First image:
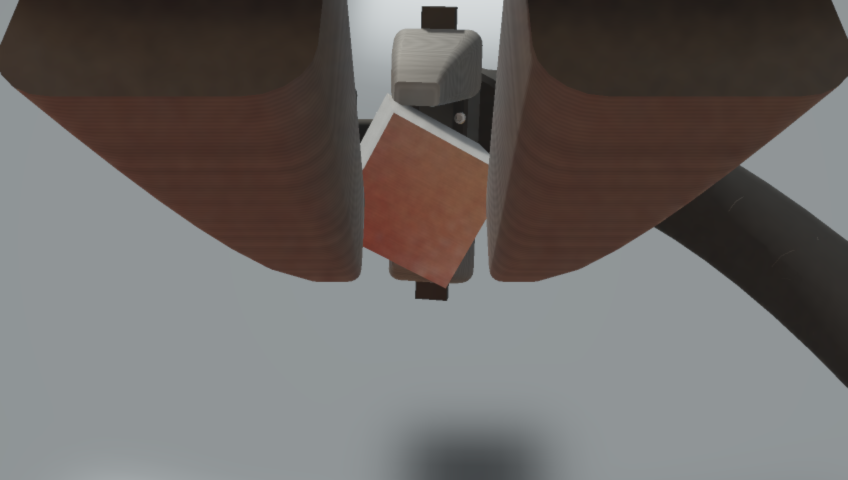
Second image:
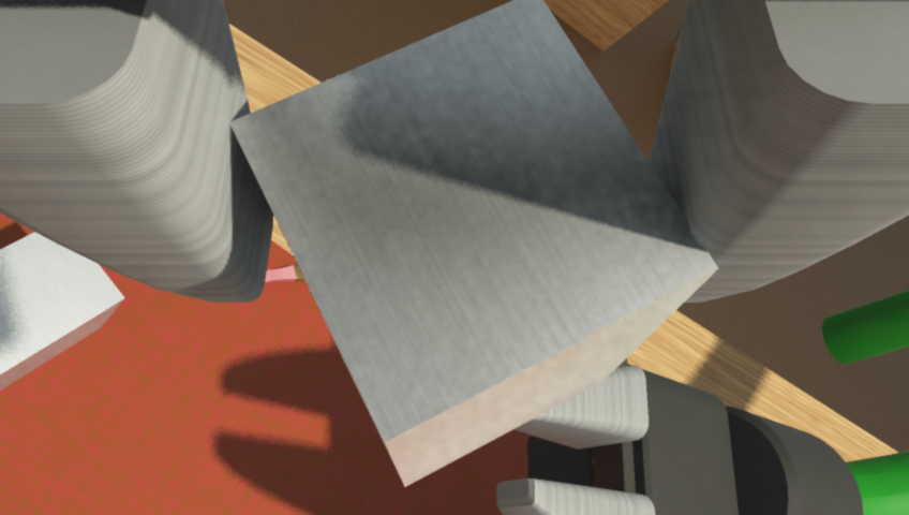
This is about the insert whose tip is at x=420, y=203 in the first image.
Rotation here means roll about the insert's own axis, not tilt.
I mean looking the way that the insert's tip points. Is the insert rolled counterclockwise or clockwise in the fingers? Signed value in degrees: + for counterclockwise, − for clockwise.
27.6
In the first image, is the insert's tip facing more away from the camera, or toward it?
Toward
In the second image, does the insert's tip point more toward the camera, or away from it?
Away
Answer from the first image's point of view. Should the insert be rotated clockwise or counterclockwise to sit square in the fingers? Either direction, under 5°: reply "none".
Counterclockwise
